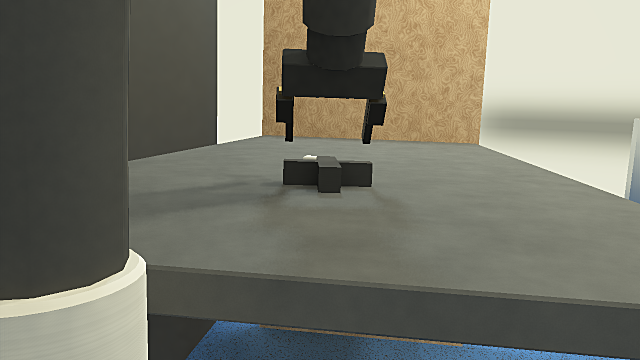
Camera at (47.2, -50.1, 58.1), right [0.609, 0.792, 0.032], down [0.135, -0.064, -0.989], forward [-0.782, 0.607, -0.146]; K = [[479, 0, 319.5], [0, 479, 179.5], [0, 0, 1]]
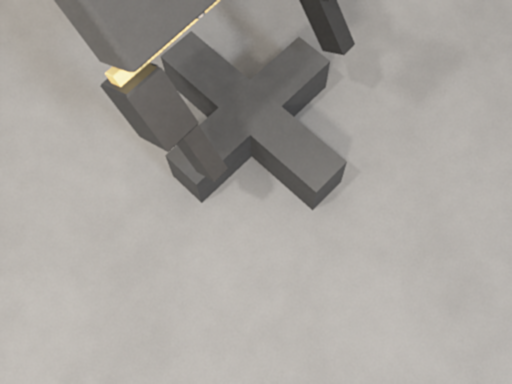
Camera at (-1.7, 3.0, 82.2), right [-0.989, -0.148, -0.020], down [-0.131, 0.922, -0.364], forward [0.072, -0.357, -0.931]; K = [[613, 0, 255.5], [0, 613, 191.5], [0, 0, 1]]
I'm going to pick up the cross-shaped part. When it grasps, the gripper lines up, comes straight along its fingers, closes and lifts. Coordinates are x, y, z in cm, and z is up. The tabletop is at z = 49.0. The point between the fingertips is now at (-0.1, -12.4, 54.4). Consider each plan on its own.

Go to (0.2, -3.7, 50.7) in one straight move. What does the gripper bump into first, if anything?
The cross-shaped part

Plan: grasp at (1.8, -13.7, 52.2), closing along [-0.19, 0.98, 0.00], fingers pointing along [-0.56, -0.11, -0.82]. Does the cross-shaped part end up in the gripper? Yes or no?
No

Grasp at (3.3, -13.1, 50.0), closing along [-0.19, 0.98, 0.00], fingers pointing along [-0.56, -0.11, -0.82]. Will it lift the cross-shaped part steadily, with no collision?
No
